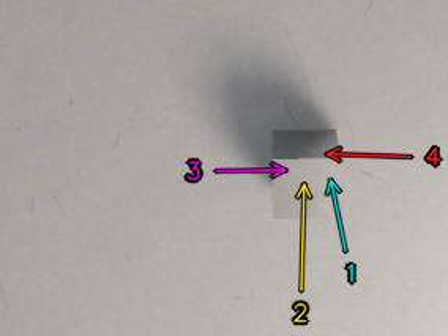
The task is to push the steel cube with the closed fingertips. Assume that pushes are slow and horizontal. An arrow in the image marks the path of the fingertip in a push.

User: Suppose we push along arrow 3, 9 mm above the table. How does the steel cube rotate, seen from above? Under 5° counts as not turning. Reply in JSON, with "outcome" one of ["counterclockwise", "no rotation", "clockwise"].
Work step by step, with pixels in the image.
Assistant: The push goes from (215, 171) to (285, 170).
In the image, it goes mostly right.
The center of mass is at (304, 174). Projected to the push's height, it's at (303, 169).
The push's line passes through the center of mass.
Pushing right, through the center of mass, slides it with almost no turn.
Answer: {"outcome": "no rotation"}
